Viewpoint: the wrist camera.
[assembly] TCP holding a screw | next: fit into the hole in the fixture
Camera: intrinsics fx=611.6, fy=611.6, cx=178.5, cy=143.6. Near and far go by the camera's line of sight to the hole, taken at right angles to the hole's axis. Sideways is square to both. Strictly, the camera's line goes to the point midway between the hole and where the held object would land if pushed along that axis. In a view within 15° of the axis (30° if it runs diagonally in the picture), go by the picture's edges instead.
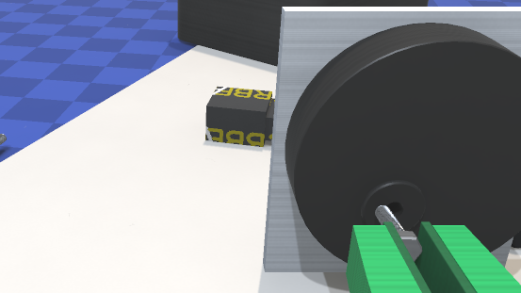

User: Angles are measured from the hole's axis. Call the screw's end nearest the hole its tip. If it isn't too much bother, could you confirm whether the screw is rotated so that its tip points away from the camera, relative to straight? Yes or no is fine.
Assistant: Yes

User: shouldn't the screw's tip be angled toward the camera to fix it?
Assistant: yes

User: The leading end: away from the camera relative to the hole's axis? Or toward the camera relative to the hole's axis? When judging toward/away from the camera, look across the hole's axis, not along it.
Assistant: Toward

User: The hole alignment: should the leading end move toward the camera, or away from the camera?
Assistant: Away

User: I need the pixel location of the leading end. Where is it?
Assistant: [382, 212]

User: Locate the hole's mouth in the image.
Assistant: [394, 209]

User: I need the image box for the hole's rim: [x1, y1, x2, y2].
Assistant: [384, 202, 403, 217]

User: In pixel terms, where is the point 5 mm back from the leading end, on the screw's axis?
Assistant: [387, 219]

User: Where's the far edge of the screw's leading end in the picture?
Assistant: [386, 218]

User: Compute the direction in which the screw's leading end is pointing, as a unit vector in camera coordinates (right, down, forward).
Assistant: [0.07, -0.28, 0.96]

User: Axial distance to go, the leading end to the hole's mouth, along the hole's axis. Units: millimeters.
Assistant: 1.4 mm

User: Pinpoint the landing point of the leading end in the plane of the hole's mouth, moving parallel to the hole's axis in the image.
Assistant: [380, 209]
